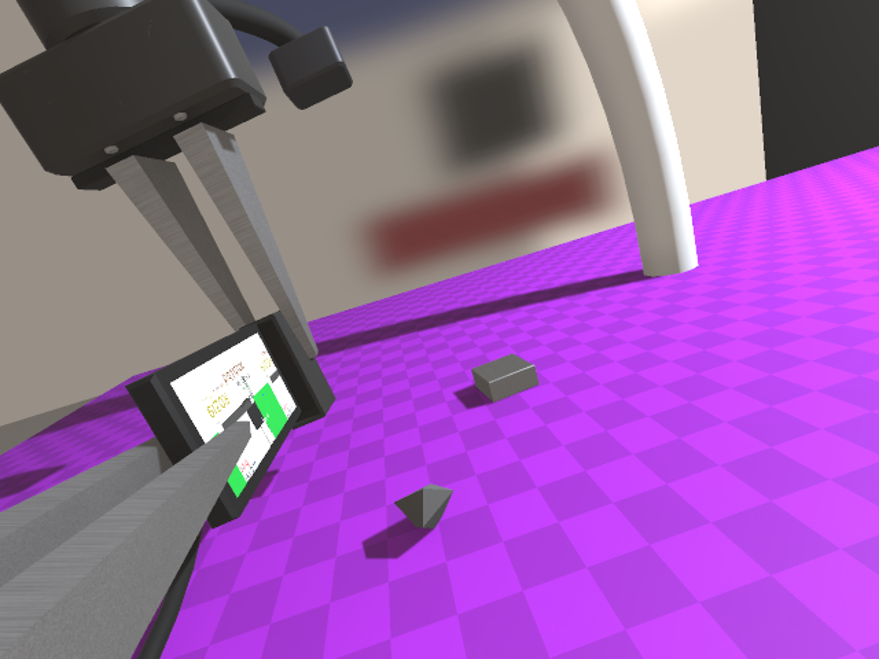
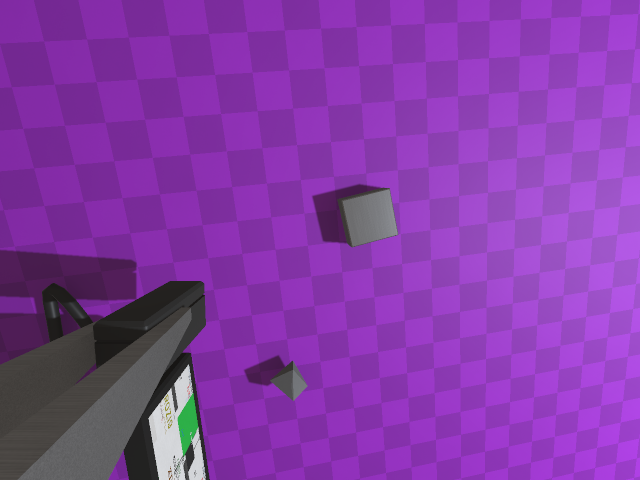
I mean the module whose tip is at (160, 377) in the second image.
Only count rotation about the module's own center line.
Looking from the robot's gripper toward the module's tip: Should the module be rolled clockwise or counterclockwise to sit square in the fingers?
Clockwise
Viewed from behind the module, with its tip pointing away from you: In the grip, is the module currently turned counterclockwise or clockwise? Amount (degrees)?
Counterclockwise, 23°
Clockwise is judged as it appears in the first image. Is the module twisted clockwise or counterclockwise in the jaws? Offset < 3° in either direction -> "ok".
Counterclockwise
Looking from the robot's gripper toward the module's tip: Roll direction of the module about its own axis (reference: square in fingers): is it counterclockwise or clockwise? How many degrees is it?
Counterclockwise, 23°
